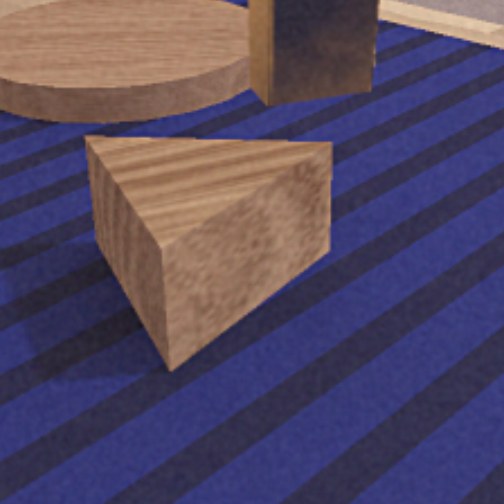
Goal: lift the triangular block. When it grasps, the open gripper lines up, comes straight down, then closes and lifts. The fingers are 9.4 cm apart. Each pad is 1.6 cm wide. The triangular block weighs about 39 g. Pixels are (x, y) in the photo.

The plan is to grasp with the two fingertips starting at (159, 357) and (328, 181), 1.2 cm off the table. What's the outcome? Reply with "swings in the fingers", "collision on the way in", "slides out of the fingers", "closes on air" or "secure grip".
secure grip
